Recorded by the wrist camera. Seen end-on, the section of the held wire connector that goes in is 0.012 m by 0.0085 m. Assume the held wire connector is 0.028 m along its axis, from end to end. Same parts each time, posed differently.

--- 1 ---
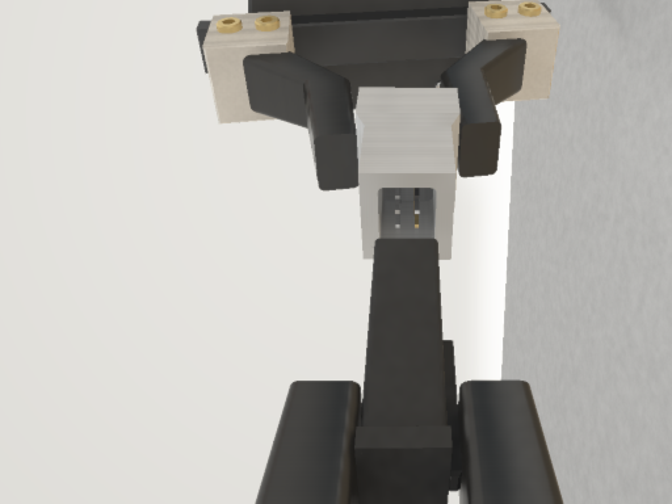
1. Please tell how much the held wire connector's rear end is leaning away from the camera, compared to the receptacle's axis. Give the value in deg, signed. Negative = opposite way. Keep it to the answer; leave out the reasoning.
0.0
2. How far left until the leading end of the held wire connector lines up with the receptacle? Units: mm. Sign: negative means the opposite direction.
0
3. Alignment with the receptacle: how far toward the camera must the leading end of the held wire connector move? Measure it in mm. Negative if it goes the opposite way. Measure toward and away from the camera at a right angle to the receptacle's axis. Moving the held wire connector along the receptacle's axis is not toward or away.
0
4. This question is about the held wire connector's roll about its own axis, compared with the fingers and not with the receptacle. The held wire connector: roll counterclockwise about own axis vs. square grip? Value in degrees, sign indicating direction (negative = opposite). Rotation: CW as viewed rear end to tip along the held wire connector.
0.0
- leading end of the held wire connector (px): [406, 267]
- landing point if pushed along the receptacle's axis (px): [407, 218]

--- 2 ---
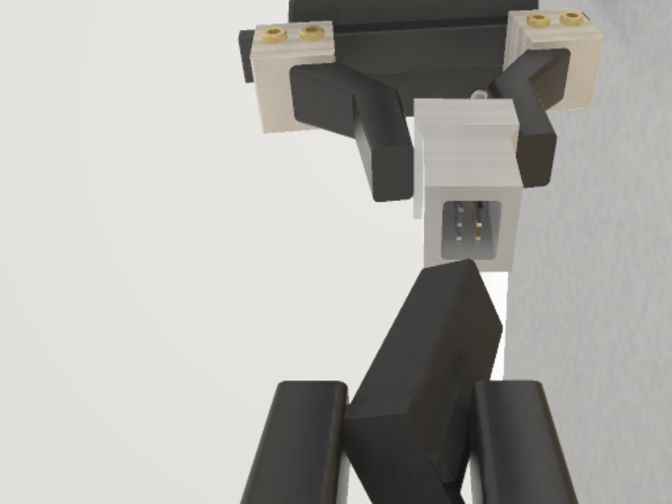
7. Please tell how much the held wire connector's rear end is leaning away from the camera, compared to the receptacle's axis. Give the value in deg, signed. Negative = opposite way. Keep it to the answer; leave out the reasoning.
-14.5
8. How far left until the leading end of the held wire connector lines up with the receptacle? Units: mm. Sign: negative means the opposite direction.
-2
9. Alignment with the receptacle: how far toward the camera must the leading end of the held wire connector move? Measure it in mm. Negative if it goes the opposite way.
+3
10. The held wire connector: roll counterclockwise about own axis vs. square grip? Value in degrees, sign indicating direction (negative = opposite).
+25.0
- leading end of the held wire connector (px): [462, 298]
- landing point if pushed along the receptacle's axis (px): [457, 246]

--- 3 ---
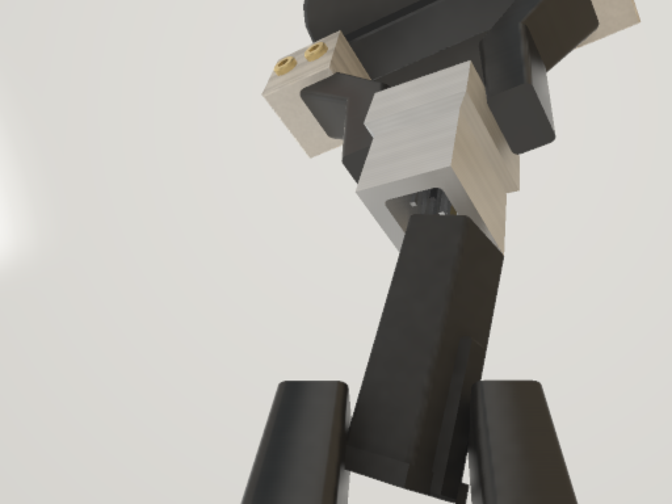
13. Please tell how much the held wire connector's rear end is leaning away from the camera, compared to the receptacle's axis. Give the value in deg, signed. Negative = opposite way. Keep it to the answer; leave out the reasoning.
+20.4
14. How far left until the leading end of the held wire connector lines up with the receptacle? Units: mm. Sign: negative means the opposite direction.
+4
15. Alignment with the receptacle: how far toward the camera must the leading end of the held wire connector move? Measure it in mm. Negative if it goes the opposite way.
-3
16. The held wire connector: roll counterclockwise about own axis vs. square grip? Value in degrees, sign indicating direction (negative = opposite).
+29.8
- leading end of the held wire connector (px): [458, 234]
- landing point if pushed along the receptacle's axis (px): [461, 212]

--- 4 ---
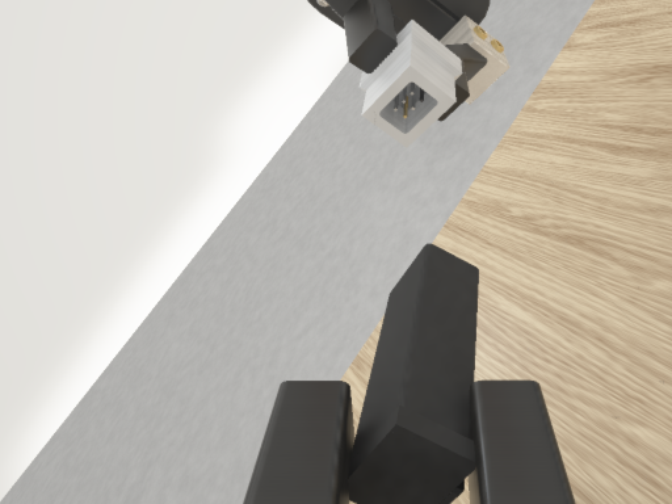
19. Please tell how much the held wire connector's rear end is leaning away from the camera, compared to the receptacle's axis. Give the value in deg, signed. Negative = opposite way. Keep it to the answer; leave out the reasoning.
-5.3
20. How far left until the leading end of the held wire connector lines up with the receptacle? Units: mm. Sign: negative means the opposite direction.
+5
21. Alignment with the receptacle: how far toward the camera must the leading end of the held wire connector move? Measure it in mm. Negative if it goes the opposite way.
-7
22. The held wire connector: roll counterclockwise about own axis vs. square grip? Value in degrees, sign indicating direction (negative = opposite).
-28.3
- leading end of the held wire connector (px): [433, 281]
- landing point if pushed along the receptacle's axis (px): [432, 81]

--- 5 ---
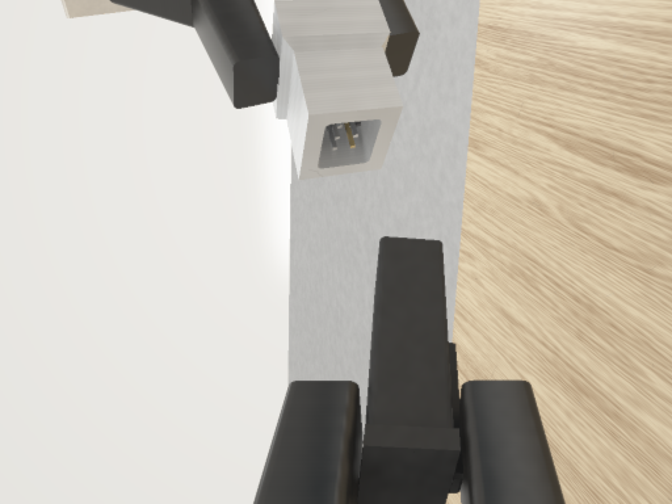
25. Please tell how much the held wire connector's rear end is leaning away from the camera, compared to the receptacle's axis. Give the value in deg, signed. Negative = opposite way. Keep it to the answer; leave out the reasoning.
-24.7
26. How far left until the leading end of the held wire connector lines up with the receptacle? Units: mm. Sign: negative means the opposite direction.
+3
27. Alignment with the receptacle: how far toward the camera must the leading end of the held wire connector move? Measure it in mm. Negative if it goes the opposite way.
+1
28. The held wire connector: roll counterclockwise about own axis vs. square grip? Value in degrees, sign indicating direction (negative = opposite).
-5.5
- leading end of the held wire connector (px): [407, 267]
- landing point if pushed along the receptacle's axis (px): [370, 142]

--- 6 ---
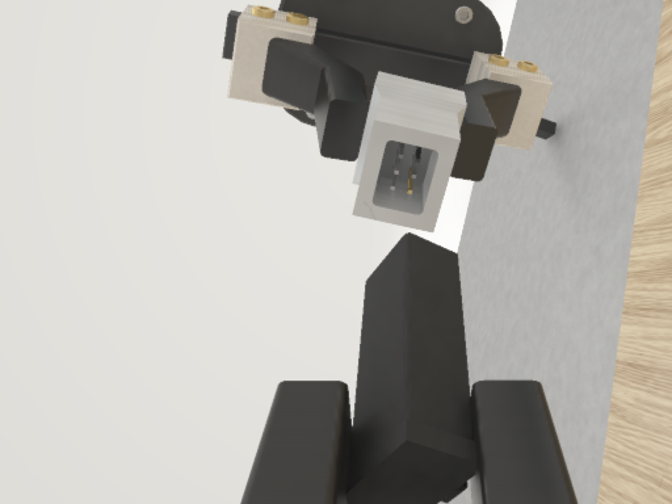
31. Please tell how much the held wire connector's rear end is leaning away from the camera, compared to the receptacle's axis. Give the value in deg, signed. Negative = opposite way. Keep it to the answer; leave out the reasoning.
+12.8
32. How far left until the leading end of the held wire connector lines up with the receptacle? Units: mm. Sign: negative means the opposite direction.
+2
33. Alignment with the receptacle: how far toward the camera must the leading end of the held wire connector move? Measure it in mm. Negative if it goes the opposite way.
+5
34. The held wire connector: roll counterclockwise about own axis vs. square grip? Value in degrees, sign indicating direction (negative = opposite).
-31.1
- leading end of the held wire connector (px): [410, 267]
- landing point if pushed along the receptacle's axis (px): [414, 205]

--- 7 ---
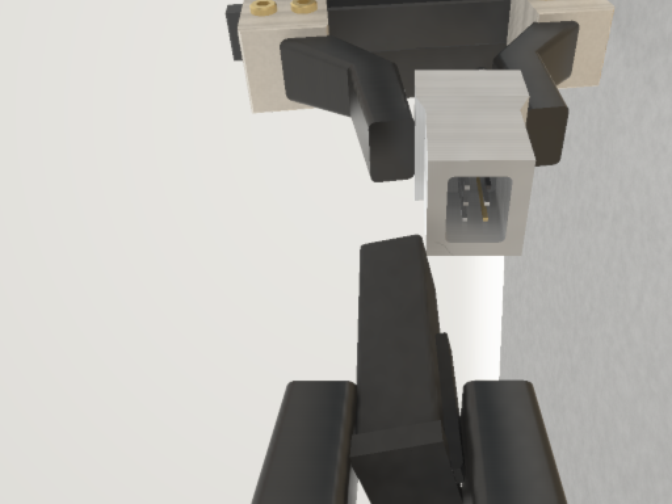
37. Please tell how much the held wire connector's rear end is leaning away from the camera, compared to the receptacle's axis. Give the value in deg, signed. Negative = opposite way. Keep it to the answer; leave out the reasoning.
+0.3
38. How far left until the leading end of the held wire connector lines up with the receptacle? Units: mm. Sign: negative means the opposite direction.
-11
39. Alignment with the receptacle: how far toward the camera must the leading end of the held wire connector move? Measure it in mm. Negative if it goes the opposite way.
+6
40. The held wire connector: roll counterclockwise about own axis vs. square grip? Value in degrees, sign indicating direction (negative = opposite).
+11.4
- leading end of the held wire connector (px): [398, 267]
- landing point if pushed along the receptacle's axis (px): [399, 244]
